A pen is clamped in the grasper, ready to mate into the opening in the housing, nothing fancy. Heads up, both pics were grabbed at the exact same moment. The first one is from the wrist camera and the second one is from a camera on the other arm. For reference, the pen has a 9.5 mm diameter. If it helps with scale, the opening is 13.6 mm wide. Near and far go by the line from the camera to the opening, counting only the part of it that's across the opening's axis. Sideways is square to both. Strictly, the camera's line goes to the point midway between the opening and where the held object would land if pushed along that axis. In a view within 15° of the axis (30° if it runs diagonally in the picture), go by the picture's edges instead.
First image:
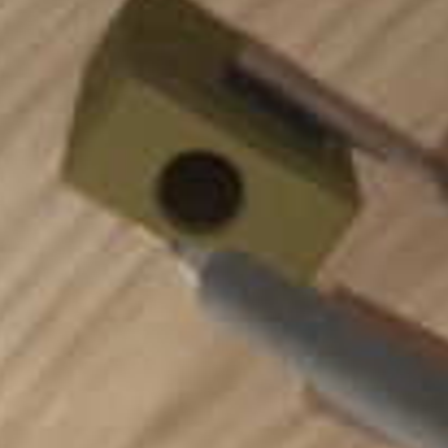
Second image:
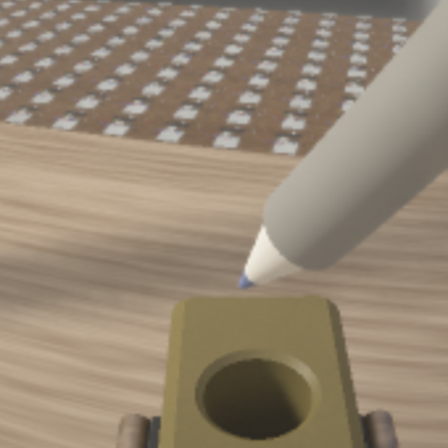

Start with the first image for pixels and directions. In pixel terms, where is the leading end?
x=170, y=246
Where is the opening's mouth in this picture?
x=202, y=193
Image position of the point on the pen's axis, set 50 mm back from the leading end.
x=408, y=397
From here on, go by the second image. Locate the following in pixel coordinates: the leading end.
x=242, y=285
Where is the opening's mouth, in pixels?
x=258, y=392
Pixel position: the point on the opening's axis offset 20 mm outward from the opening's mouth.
x=263, y=269
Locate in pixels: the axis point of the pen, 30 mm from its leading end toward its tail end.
x=397, y=137
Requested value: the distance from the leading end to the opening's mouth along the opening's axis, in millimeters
14.3 mm
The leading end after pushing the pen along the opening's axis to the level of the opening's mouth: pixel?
x=241, y=368
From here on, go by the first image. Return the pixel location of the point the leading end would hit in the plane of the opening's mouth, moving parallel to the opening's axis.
x=172, y=190
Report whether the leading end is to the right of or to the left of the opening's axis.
Left
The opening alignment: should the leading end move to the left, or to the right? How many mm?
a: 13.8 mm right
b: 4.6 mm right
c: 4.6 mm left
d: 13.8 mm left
b
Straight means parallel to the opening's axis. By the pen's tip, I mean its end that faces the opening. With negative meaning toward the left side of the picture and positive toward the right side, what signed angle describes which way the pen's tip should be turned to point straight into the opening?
+31°
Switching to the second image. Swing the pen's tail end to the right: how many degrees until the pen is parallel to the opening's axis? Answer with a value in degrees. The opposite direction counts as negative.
-26
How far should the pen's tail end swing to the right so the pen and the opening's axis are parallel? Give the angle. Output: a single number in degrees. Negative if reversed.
-26
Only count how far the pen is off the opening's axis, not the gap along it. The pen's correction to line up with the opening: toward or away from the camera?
Toward
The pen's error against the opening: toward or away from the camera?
Away
